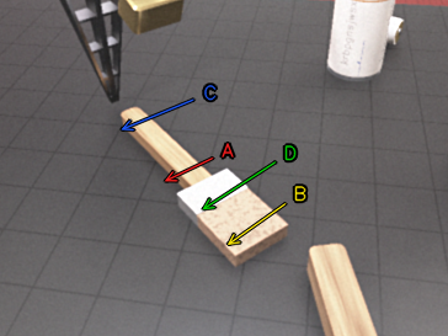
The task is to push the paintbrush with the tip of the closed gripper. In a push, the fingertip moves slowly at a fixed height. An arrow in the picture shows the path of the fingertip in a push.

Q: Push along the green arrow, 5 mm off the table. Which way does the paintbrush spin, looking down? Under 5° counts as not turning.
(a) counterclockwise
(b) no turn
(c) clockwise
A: c
